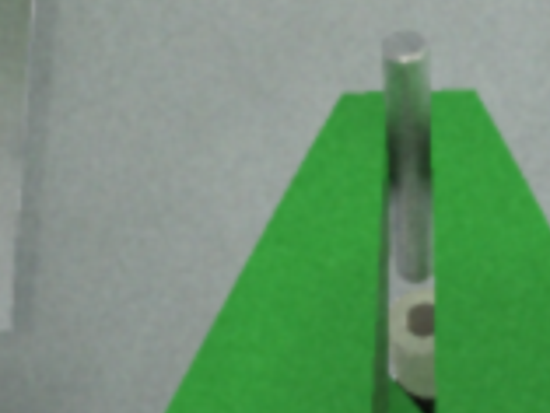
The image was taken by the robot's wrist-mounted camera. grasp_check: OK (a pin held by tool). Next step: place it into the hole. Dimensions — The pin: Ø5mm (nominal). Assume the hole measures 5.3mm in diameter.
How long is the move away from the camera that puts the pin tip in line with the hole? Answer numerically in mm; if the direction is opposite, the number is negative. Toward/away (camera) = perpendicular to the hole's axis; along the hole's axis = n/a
0.0

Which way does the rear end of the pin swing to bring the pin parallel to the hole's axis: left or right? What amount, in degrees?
left, 4.3 deg

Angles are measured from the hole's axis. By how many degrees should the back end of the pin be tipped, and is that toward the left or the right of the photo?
4.3°, toward the left.

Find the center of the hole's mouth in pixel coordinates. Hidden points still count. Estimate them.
(424, 319)

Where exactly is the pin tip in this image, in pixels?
(415, 268)

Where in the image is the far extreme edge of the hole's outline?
(421, 303)

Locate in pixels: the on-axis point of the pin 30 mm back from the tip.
(407, 99)

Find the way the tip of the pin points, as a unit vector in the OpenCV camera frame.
[0.02, 0.77, 0.63]

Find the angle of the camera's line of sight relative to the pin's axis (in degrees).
36.7 deg

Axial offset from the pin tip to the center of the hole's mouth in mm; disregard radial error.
11.2 mm

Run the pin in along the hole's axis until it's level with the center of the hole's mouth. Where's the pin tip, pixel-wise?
(424, 319)

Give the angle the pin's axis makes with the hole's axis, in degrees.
4.3 deg
